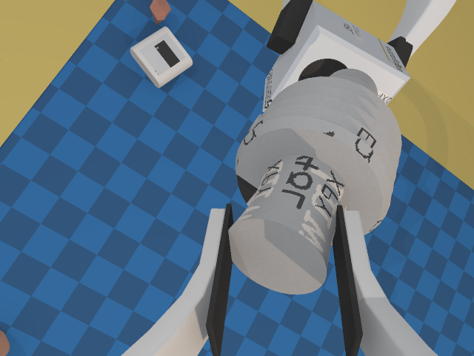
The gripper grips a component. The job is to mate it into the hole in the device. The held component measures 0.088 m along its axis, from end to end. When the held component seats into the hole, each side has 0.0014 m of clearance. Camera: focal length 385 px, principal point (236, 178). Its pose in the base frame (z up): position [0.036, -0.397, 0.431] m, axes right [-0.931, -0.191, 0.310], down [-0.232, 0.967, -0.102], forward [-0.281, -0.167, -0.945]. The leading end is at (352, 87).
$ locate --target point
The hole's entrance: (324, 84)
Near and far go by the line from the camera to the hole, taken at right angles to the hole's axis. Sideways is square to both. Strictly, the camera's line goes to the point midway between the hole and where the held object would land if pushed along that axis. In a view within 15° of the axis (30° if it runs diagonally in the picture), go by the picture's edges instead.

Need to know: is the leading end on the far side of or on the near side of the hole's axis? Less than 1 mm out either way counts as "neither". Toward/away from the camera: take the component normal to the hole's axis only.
Near side
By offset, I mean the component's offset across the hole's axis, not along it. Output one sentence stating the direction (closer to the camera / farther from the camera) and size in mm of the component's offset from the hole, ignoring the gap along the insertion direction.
The component is 8.5 mm closer to the camera.
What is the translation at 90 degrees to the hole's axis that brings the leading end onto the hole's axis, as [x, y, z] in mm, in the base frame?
[2.3, 8.2, -10.6]
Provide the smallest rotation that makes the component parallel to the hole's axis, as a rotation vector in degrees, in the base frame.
[7, -12, 12]
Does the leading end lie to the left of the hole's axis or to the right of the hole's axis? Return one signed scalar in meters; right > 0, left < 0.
0.0106
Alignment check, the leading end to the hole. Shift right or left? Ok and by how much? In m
0.0106 m left
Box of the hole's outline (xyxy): [299, 60, 350, 106]
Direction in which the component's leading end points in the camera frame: [0.41, -0.60, 0.69]
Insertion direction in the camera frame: [0.10, -0.64, 0.76]
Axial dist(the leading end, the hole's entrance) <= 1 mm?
No
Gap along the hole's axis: 0.0260 m
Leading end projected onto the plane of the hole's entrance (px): (344, 60)
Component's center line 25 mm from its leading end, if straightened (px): (362, 121)
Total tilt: 19 deg
